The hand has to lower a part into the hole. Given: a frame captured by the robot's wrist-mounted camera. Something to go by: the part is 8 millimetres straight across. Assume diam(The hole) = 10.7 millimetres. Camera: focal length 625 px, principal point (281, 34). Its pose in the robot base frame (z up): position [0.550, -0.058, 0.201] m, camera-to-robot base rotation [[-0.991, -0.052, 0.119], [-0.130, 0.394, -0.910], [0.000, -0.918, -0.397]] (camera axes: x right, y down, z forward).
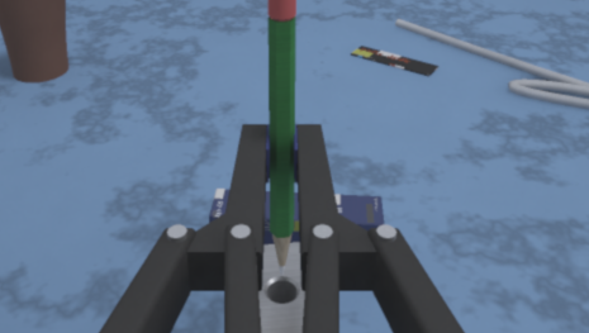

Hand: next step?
Shift the part 1.0 mm away from the camera. Then push it straight in.

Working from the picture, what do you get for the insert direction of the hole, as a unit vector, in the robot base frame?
[0.00, 0.00, -1.00]

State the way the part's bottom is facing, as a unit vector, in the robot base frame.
[0.00, 0.00, -1.00]

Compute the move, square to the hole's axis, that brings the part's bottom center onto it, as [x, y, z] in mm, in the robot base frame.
[0.1, -1.0, 0.0]

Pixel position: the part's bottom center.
(282, 274)

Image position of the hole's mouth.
(282, 289)

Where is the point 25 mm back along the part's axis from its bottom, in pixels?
(282, 216)

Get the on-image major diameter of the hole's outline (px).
30

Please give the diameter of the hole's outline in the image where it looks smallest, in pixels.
23

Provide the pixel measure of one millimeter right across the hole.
2.9

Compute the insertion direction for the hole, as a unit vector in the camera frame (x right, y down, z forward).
[0.00, 0.92, 0.40]

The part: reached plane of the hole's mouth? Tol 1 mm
No

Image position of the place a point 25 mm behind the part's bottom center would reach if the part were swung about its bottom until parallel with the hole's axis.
(282, 216)

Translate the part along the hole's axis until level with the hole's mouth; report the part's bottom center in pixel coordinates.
(282, 292)
